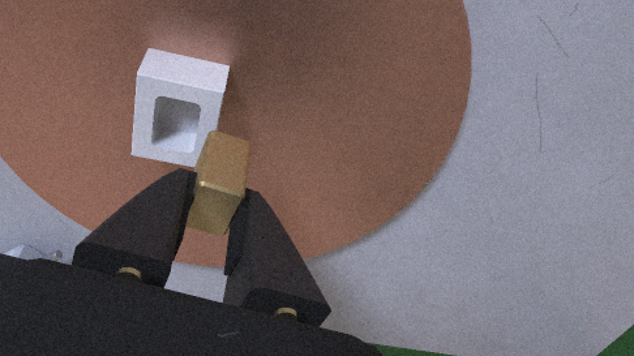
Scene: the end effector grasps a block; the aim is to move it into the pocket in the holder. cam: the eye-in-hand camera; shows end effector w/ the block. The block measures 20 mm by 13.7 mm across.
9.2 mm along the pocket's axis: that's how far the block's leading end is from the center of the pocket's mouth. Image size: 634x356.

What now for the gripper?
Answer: Swing the block's rear end 2.3° to the near side, pivoting on its leading end. Turn it 8.5° counterclockwise, as seen from its rear end. Shift the block 17 mm left and 1 mm to the near side. Then push it straight in.

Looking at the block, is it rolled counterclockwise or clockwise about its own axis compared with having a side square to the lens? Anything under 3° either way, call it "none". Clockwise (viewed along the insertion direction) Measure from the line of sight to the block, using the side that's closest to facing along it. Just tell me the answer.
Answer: clockwise
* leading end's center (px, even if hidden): (222, 156)
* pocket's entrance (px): (175, 125)
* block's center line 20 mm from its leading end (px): (213, 202)
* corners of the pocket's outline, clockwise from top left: (155, 94), (201, 104), (193, 154), (150, 145)
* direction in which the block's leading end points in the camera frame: [0.03, -0.67, 0.74]
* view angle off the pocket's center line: 37.8°
